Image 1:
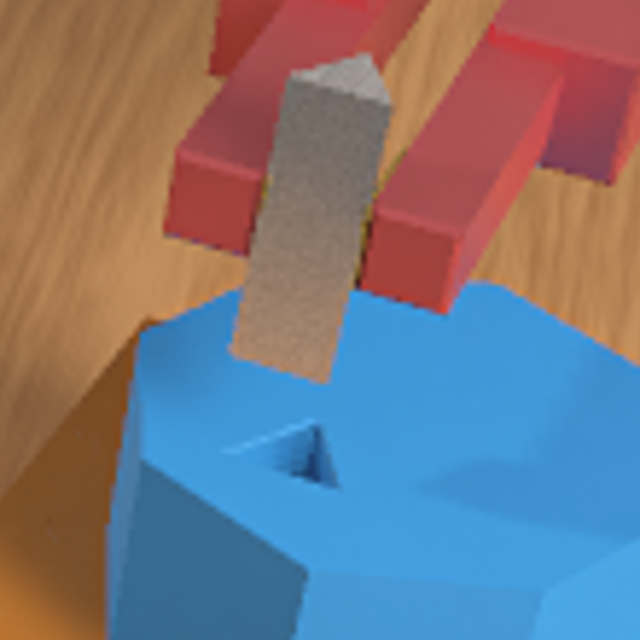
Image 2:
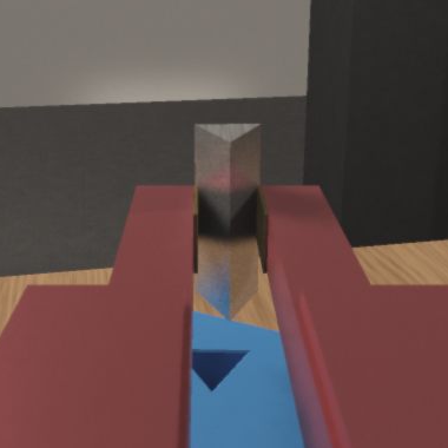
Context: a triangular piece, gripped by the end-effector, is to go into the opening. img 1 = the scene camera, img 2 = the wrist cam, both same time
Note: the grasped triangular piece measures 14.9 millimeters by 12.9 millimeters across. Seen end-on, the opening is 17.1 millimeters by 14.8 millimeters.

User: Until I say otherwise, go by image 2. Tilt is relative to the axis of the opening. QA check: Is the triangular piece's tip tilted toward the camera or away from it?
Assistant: The tip is tilted 2° away from the camera.
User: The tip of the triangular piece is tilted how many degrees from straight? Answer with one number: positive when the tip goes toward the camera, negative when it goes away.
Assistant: -2°
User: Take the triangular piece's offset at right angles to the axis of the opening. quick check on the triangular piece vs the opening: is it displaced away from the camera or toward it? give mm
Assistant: away from the camera, 1.4 mm
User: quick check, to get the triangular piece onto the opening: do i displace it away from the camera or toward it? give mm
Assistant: toward the camera, 1.4 mm
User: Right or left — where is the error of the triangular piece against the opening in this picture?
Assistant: Right
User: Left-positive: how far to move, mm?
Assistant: 3.5 mm
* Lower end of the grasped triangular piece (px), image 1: [287, 356]
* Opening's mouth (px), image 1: [294, 453]
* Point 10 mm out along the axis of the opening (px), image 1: [306, 394]
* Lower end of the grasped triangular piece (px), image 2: [227, 300]
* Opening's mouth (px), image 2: [212, 363]
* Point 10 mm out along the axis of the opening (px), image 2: [212, 326]
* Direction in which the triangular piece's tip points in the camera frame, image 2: [0.01, 0.96, 0.28]
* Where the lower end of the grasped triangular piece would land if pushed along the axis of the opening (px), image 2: [227, 359]
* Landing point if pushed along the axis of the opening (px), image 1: [268, 450]
